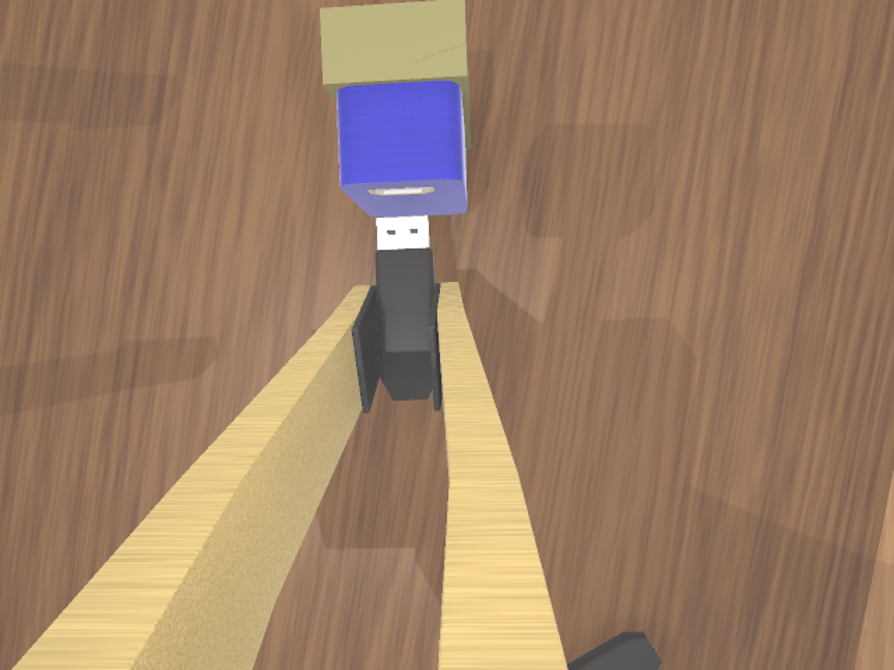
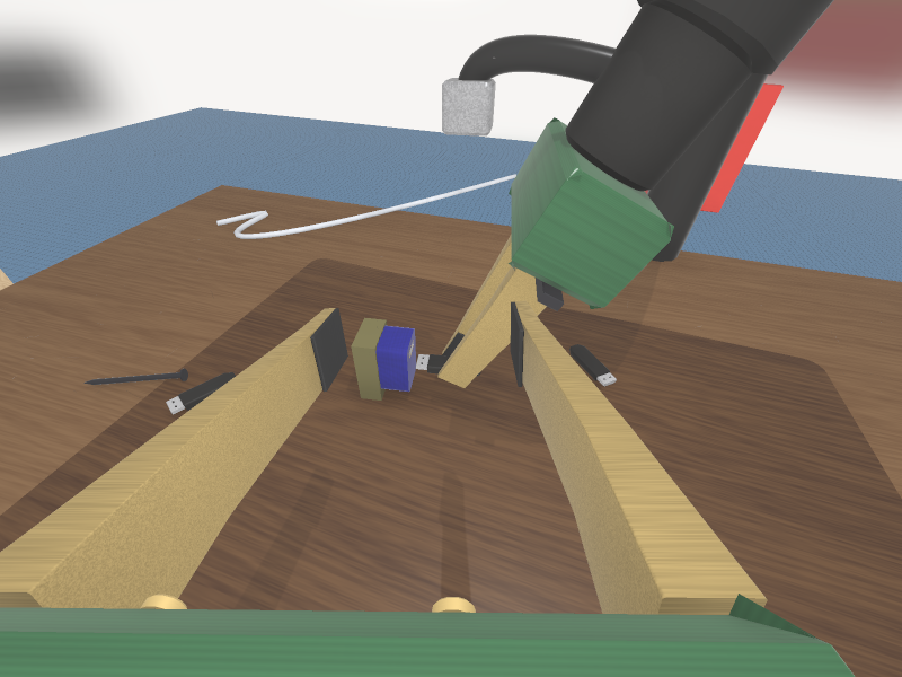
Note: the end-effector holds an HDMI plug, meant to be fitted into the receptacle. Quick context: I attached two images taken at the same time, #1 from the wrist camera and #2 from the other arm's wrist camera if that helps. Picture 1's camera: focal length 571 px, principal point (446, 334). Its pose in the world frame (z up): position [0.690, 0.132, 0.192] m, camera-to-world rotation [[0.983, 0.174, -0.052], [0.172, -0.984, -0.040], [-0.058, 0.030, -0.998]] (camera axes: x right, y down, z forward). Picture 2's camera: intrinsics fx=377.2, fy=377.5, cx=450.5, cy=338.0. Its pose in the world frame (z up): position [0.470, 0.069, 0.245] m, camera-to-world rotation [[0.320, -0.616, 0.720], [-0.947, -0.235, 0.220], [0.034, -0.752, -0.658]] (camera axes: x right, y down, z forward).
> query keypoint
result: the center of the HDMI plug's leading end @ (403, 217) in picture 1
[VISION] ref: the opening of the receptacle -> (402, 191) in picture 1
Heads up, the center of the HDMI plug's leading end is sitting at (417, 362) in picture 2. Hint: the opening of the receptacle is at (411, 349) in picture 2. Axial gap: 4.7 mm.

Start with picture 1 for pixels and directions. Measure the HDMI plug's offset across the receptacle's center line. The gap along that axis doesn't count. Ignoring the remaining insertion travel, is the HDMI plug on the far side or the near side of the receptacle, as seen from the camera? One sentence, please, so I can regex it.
It is on the far side.

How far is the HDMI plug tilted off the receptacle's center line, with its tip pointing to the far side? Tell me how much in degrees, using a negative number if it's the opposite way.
0
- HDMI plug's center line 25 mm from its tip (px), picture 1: (406, 308)
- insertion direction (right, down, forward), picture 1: [-0.03, -1.00, -0.03]
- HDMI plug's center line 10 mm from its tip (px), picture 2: (429, 363)
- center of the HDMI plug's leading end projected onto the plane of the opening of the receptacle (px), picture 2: (411, 361)
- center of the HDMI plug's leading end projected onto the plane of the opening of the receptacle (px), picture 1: (402, 200)
